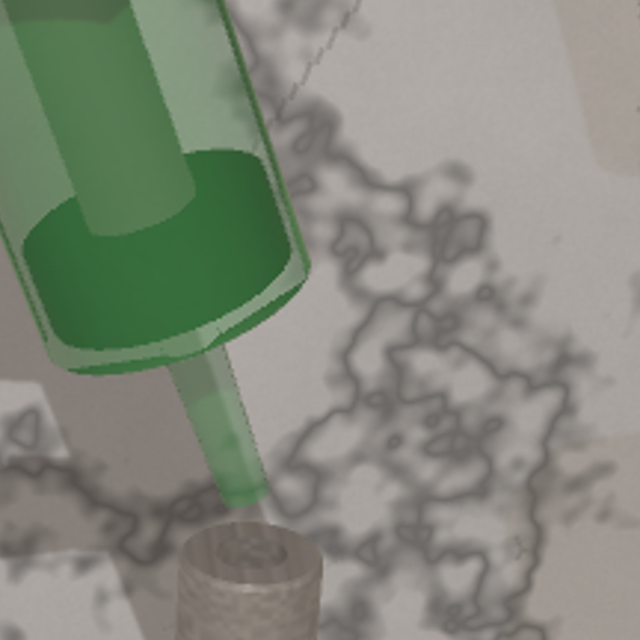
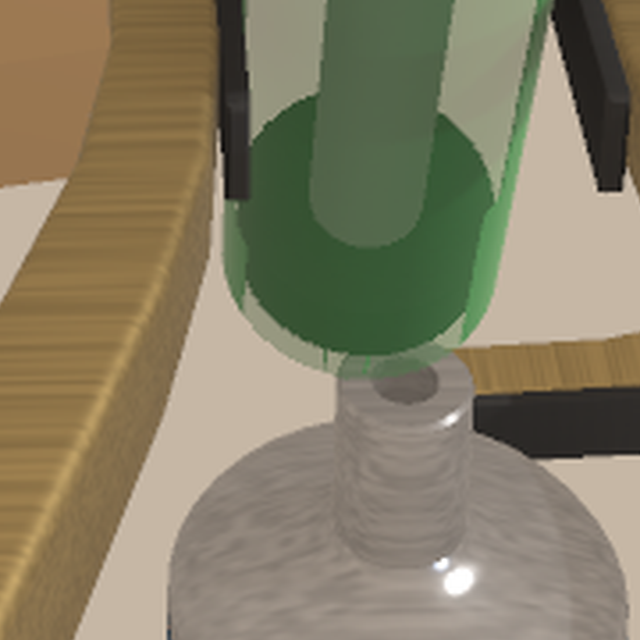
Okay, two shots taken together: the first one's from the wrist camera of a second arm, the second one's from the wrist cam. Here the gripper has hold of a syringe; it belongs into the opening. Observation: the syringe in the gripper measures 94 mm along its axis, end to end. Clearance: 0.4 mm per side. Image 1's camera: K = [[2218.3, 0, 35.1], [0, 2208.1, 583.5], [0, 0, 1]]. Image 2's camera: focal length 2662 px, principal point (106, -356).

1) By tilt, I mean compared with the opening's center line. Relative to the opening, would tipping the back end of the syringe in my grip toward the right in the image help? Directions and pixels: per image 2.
No
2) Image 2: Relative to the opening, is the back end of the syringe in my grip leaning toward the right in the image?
Yes
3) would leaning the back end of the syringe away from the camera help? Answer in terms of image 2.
yes
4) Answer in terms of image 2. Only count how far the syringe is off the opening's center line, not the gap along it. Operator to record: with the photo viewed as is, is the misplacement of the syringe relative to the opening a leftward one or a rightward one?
Leftward
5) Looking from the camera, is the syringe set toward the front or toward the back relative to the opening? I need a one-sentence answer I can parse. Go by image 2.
It is set toward the front.
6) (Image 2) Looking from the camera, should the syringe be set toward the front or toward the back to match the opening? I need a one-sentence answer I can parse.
It should be set toward the back.
